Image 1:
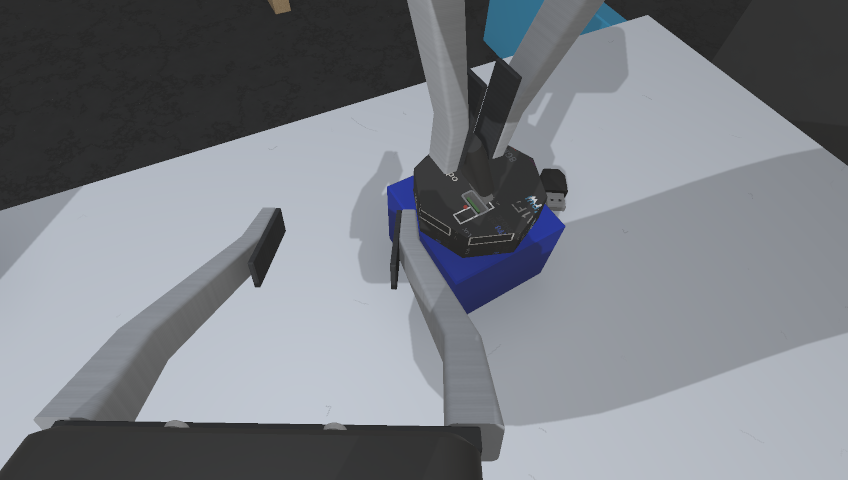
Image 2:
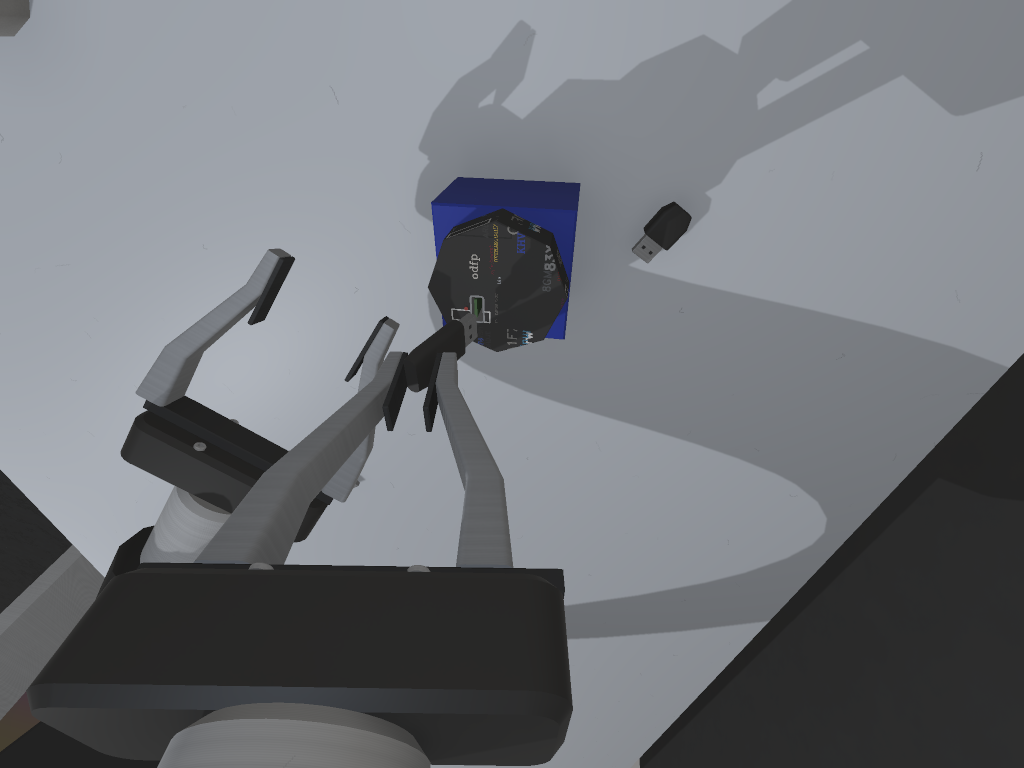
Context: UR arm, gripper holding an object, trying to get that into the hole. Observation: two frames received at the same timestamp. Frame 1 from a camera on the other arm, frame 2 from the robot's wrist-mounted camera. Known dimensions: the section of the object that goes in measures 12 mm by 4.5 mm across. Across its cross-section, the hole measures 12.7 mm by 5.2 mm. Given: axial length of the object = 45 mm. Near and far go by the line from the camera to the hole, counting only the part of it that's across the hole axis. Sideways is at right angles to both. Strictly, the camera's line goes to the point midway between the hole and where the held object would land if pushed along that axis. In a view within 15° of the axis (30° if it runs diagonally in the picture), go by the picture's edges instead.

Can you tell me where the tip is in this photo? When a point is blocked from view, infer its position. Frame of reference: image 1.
(481, 192)
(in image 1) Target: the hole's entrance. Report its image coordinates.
(475, 202)
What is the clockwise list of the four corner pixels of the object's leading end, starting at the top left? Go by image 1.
(470, 186), (478, 180), (493, 199), (485, 205)
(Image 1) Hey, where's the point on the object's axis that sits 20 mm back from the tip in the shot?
(475, 170)
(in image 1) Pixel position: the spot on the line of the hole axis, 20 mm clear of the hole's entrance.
(481, 174)
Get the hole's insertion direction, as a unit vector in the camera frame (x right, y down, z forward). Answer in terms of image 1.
[-0.05, 0.54, 0.84]
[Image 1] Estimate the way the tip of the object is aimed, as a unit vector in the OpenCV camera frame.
[0.24, 0.35, 0.91]
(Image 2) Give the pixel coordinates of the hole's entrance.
(477, 309)
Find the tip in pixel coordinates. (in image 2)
(473, 325)
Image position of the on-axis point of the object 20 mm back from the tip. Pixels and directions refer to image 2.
(448, 345)
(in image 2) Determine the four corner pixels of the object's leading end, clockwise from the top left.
(468, 312), (476, 314), (477, 337), (469, 334)
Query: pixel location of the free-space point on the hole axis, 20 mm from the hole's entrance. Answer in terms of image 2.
(467, 330)
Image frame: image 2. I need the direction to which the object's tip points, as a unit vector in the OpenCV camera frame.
[0.48, -0.54, 0.69]
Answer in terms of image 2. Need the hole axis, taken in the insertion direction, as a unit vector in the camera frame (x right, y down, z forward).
[0.15, -0.60, 0.78]
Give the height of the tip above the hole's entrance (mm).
10.3
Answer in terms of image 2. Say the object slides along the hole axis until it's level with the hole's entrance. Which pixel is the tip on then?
(477, 314)
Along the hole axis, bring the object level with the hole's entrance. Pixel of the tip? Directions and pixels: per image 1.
(478, 206)
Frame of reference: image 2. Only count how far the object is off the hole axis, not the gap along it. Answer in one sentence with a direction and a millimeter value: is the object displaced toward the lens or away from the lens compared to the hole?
It is displaced 2.5 mm away from the lens.
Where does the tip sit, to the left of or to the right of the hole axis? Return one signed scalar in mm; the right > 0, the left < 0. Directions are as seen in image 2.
+1.2
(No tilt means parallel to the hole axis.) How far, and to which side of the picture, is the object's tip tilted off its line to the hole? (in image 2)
18° to the right
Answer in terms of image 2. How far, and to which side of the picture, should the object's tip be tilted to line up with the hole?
18° to the left
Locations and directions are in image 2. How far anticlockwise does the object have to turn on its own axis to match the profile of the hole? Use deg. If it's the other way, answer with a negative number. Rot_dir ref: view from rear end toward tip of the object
0
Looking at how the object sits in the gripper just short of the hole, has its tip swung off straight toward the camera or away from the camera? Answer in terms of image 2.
Its tip has swung 9° toward the camera.
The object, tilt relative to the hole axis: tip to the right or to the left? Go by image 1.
Right
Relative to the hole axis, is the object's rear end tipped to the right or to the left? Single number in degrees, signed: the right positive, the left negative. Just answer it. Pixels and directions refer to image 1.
-14
